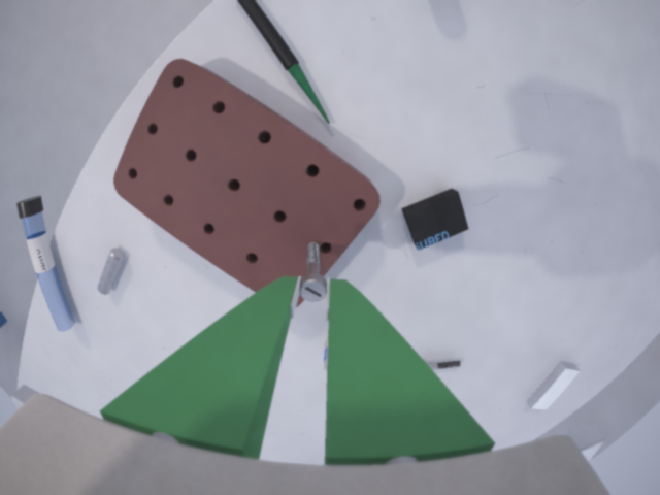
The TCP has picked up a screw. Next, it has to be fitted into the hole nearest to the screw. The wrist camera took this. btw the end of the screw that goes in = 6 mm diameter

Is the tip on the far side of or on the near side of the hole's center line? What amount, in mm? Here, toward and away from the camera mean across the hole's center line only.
0.5 mm to the near side

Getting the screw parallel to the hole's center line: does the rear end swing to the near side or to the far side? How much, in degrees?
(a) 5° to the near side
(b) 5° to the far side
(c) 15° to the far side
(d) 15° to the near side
a

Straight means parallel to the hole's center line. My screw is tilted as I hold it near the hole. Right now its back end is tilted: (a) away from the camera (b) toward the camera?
a

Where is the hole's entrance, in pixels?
(325, 248)

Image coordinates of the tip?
(313, 247)

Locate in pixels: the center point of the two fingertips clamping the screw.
(314, 282)

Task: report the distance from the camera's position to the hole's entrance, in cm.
16.2 cm

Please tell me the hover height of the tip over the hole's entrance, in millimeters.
1.6

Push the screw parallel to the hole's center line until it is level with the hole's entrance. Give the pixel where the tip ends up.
(313, 246)

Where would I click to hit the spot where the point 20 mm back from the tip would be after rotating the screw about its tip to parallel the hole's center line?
(310, 262)
